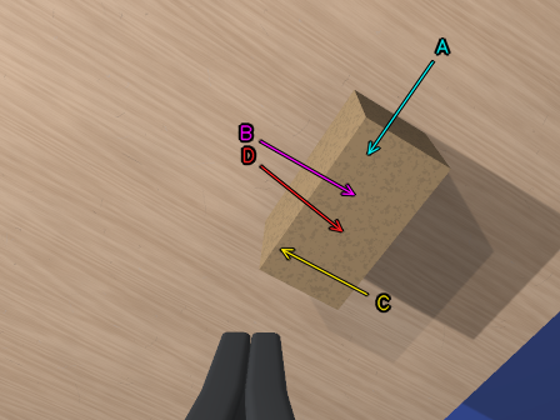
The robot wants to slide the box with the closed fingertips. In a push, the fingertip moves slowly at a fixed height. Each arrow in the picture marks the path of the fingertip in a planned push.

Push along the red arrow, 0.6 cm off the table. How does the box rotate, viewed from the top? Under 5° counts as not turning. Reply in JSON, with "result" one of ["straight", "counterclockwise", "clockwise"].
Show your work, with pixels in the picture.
The push goes from (261, 166) to (341, 230).
In the picture, it goes mostly right.
The center of mass is at (346, 198). Projected to the push's height, it's at (343, 183).
The push's line passes below the center of mass.
Pushing right, below the center of mass, turns it counterclockwise.
Answer: {"result": "counterclockwise"}
